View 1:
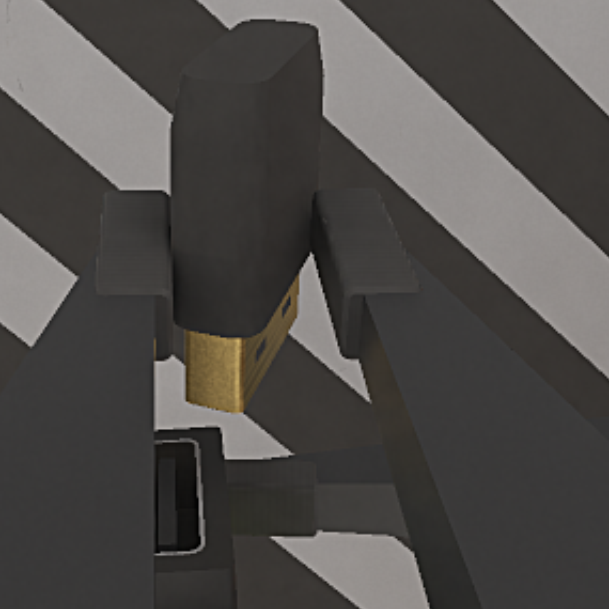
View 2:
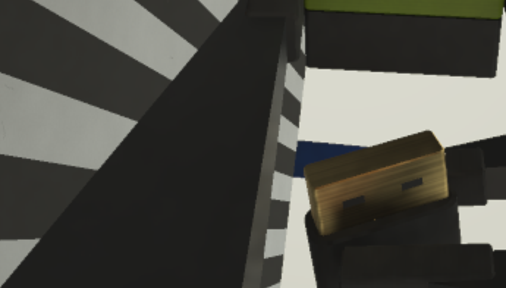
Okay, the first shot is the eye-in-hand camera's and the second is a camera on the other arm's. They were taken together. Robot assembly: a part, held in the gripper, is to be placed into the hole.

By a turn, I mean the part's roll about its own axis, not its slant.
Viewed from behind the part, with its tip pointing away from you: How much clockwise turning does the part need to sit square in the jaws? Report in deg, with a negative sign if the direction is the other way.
-22

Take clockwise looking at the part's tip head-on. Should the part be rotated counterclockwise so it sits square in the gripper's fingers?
no

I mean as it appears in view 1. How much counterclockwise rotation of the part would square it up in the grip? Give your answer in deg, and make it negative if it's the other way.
22
